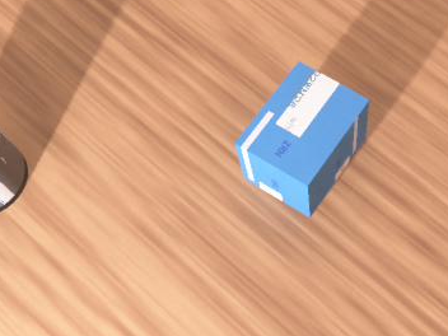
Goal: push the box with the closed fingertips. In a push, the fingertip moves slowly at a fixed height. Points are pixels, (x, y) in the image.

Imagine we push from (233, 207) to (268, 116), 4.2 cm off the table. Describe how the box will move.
It slides, and turns clockwise by about 30° (seen from above).
